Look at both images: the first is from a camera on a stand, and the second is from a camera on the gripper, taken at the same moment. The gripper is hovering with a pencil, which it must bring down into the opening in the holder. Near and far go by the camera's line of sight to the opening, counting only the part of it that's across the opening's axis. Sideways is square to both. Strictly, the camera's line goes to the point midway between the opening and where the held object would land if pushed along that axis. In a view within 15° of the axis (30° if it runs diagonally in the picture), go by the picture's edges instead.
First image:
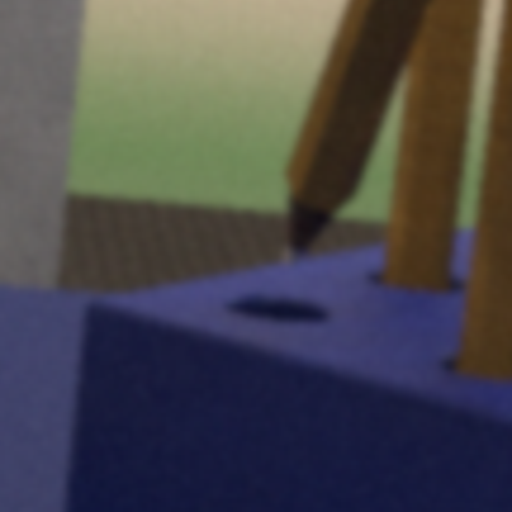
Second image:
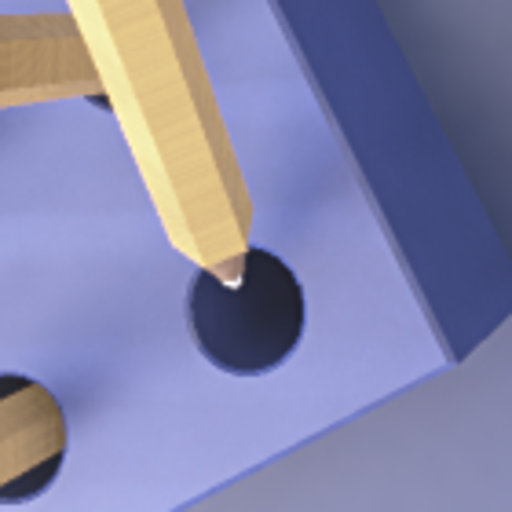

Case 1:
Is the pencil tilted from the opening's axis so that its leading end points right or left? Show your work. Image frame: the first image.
Leading end at (290, 264)
30 mm back along its center line: (351, 102)
If it were straight, that would be at (316, 42)
The difference has a component of 40.5 px right
At about 7.73 px/mm, that's 40.5 / 7.73 = 5.2 mm
Its rear end leans asin(5.2 / 30) = 10° that way, so its leading end points left
Final answer: Left
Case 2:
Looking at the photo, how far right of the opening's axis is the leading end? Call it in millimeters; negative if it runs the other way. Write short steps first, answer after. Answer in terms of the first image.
Leading end at (290, 264), opening at (277, 308)
Gap along the axis ≈ 7.1 mm
Pushed straight in, it lands at (284, 316)
Its miss has a component of 7.5 px right
Scale that way ≈ 7.46 px/mm
Offset = 7.5 / 7.46 = 1.0 mm
Final answer: 1.0
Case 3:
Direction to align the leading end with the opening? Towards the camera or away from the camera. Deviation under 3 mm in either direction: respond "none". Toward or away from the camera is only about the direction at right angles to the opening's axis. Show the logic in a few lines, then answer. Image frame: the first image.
The first image: leading end at (290, 264), opening at (277, 308)
The second image: leading end at (235, 283), opening at (245, 309)
Let g be the gap along the axis, d the offset away from the first image's camera, and s the offset to the right in the first image
s ≈ 1.0 mm
In the first image it looks 6.1 mm out along the axis: 0.98 g + 0.22 d = 6.1
In the second image it looks -0.2 mm out along the axis: 0.34 g + 0.78 d + 0.53 s = -0.2
Solving: g = 7.1 mm, d = -4.0 mm
Final answer: Away
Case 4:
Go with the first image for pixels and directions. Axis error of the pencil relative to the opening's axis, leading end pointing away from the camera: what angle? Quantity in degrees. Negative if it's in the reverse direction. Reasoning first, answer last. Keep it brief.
If it were straight, the pencil would be seen about 78° from end-on
It's seen about 47° from end-on
Its rear end leans 78 - 47 = 31° towards the camera, so its leading end points away from the camera
Final answer: 31
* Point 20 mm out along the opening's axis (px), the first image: (294, 163)
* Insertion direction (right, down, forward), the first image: [-0.11, 0.98, 0.19]
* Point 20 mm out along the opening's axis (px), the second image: (190, 338)
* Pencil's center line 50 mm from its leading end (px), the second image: (150, 62)
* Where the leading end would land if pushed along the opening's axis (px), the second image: (253, 274)
